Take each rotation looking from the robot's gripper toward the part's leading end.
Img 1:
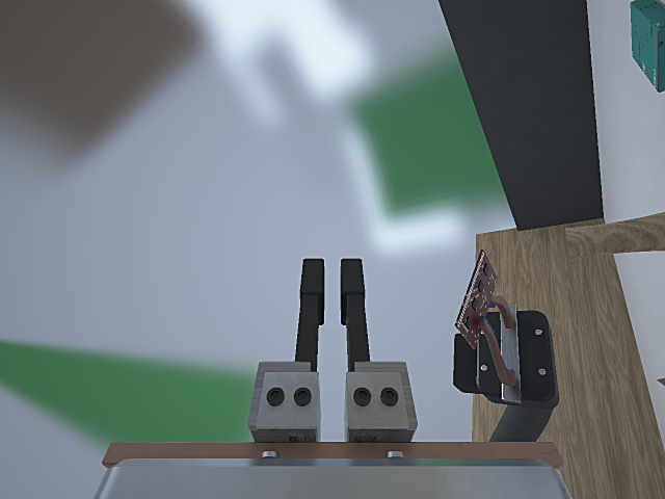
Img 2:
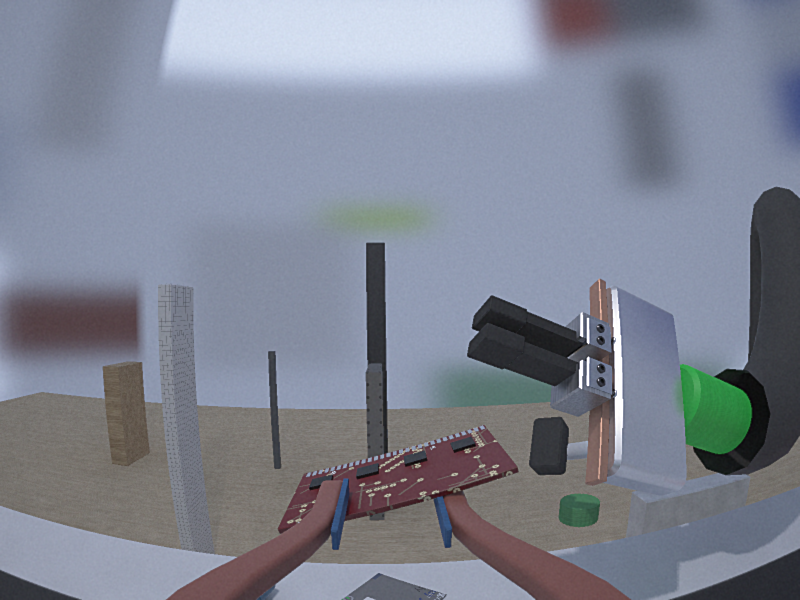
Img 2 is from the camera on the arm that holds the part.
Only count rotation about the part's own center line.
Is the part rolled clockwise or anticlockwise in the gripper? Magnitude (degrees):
15.1° anticlockwise

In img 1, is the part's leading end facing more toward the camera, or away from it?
Toward

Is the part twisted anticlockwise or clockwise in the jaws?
Anticlockwise
